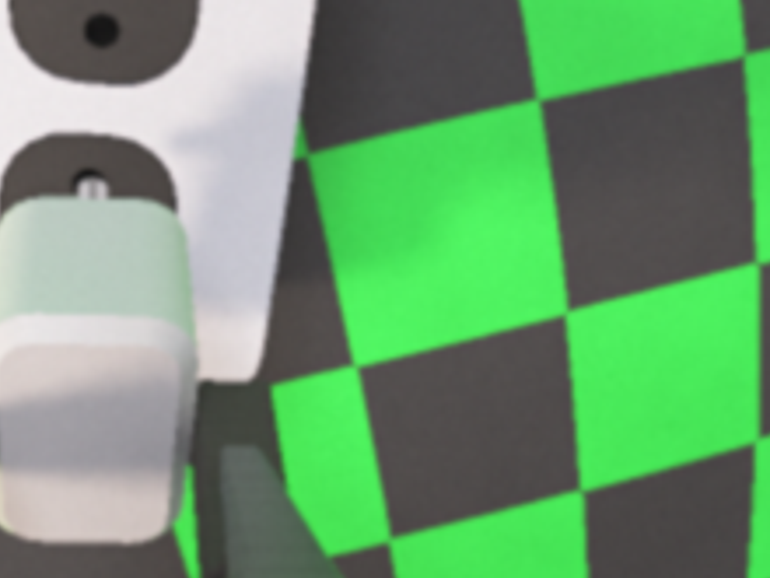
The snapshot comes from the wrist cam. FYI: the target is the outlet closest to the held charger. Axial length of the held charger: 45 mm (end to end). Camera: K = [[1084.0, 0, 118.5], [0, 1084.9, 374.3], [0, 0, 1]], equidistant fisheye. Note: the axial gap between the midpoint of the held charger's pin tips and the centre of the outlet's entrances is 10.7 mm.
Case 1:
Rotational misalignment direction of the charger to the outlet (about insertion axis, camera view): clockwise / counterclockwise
counterclockwise
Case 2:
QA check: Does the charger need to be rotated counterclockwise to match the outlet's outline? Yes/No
No
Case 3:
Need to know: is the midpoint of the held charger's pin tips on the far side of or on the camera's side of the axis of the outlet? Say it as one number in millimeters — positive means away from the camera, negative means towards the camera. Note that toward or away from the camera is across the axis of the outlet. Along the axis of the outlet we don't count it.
-4
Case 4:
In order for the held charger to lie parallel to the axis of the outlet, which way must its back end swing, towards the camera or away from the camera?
Towards
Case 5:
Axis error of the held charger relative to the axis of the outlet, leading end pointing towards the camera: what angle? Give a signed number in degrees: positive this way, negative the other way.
12.5
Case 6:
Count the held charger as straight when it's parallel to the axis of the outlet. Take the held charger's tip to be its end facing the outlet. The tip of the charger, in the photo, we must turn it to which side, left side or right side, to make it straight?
right
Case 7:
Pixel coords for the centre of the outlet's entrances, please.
[84, 239]
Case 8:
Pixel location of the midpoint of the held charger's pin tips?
[91, 243]
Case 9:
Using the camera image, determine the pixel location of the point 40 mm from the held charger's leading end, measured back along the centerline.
[87, 423]
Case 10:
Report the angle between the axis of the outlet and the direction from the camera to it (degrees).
21.0°
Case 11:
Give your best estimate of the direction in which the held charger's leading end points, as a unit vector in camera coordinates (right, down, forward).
[-0.01, -0.65, 0.76]
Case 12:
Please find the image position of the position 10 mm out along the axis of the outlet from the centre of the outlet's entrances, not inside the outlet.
[80, 262]
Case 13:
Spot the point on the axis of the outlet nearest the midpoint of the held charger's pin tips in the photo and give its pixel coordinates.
[80, 264]
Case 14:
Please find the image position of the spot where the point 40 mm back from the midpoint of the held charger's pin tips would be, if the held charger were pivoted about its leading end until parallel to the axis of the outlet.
[75, 363]
